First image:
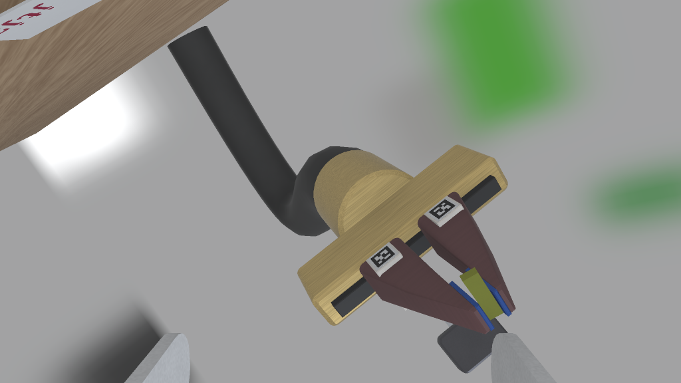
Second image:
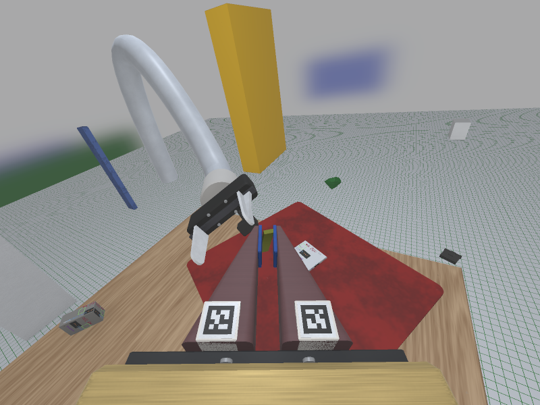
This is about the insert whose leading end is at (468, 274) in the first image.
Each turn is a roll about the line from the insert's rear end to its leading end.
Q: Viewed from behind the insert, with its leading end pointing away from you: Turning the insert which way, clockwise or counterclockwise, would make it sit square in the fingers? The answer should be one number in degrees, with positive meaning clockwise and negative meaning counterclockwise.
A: 13.3
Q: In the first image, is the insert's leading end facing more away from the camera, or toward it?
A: toward
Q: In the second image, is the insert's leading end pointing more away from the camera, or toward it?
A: away
